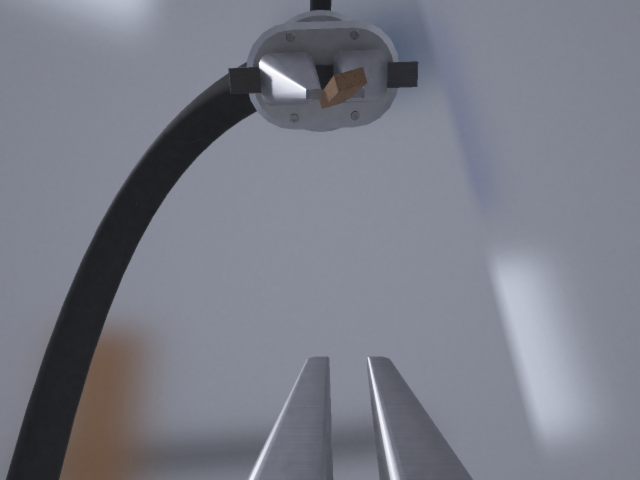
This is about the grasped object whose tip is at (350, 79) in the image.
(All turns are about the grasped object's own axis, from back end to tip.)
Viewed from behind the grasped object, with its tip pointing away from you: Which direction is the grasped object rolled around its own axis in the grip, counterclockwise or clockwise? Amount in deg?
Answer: 14 degrees clockwise
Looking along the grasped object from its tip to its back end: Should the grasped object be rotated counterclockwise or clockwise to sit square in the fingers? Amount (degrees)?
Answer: 14 degrees clockwise
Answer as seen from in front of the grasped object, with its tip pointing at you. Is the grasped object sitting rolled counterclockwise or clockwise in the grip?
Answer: Counterclockwise
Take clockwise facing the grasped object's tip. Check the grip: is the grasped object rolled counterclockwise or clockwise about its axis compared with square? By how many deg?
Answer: 14 degrees counterclockwise
